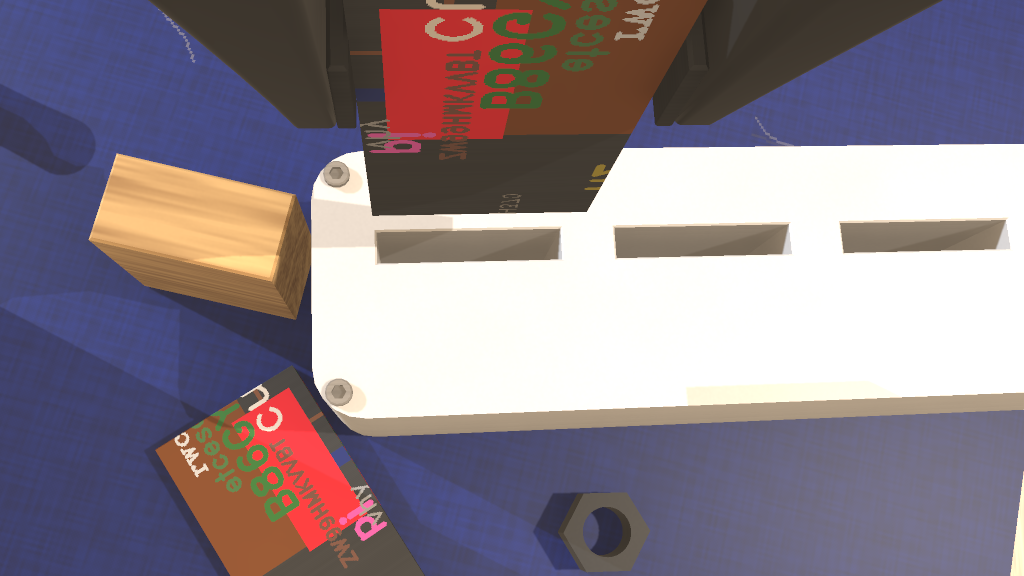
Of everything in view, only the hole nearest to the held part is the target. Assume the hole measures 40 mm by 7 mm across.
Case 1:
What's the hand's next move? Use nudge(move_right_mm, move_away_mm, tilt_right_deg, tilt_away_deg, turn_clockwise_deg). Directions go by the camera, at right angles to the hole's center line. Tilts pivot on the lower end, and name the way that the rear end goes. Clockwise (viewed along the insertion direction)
nudge(0.1, 0.0, 0, -1, 0)
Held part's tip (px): [480, 198]
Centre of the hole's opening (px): [470, 245]
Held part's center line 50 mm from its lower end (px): [504, 80]
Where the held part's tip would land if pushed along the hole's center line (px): [469, 245]
